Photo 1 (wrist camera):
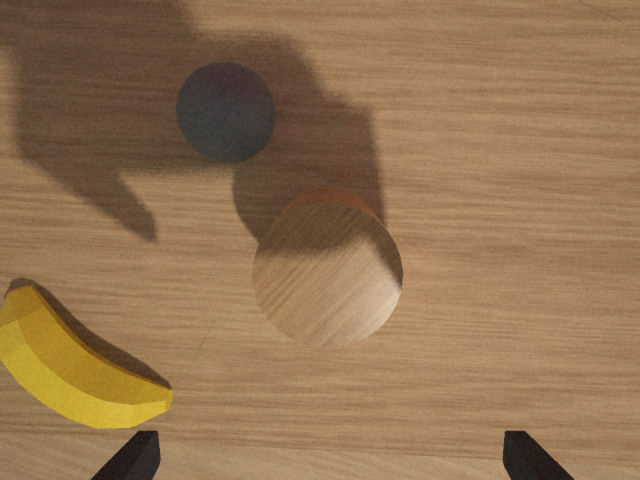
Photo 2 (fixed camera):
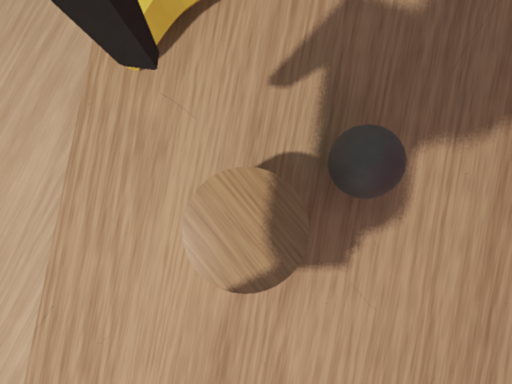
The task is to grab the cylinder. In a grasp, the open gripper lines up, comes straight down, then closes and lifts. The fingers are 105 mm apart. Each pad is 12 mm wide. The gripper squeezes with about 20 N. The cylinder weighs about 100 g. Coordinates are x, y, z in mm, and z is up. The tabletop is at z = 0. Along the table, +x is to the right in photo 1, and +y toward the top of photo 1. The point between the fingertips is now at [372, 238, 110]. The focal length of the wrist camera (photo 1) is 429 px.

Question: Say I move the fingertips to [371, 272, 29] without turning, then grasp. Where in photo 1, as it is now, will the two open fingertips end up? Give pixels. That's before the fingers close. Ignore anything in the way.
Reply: [216, 267] and [438, 265]

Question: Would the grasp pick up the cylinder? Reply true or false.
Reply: true

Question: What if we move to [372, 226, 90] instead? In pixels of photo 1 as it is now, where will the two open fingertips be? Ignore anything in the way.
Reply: [183, 435] and [477, 436]
